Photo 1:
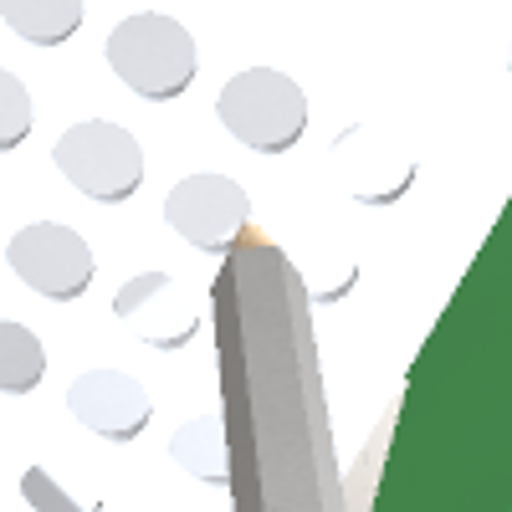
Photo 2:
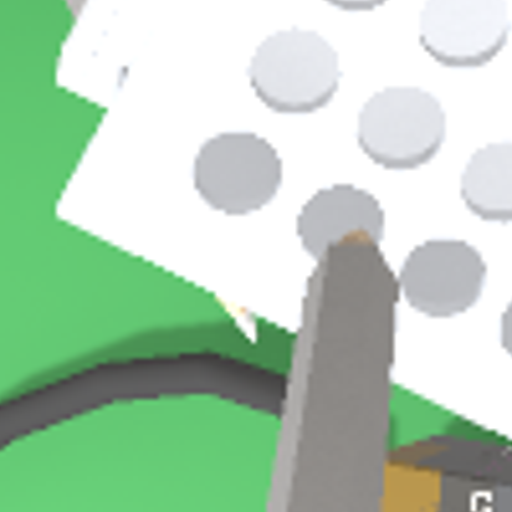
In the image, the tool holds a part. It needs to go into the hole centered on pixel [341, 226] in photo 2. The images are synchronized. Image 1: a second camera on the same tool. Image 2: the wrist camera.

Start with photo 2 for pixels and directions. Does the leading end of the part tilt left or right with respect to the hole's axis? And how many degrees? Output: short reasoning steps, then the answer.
Leading end at (359, 229)
50 mm back along its center line: (334, 425)
If it were straight, that would be at (378, 458)
The difference has a component of 41.1 px left
At about 11.09 px/mm, that's 41.1 / 11.09 = 3.7 mm
Its rear end leans asin(3.7 / 50) = 4° that way, so its leading end points right
So: 4° right
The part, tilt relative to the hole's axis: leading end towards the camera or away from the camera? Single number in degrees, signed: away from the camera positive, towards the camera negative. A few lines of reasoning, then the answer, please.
Leading end at (359, 229)
50 mm back along its center line: (334, 425)
If it were straight, that would be at (378, 458)
The difference has a component of 34.4 px towards the camera
At about 9.65 px/mm, that's 34.4 / 9.65 = 3.6 mm
Its rear end leans asin(3.6 / 50) = 4° that way, so its leading end points away from the camera
So: 4
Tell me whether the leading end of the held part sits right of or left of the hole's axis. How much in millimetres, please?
2.0 mm right
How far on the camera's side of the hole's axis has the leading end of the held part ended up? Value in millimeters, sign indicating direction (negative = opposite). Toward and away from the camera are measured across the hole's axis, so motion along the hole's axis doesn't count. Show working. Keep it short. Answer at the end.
Photo 2: leading end at (359, 229), hole at (341, 226)
Photo 1: leading end at (248, 219), hole at (261, 111)
Let g be the gap along the axis, d the offset away from photo 2's camera, and s the offset to the right in photo 2
s ≈ 2.0 mm
In photo 2 it looks 0.5 mm out along the axis: 0.41 g + 0.91 d - 0.01 s = 0.5
In photo 1 it looks 11.4 mm out along the axis: 0.33 g - 0.93 d + 0.16 s = 11.4
Solving: g = 15.5 mm, d = -6.4 mm
So: 6.4
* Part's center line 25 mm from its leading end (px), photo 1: (263, 328)
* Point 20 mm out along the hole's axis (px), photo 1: (258, 175)
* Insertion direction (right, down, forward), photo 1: [0.01, -0.49, 0.87]
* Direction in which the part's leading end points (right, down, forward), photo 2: [0.08, -0.49, 0.87]
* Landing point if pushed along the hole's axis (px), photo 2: (354, 172)
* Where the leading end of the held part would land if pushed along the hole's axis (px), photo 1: (251, 168)
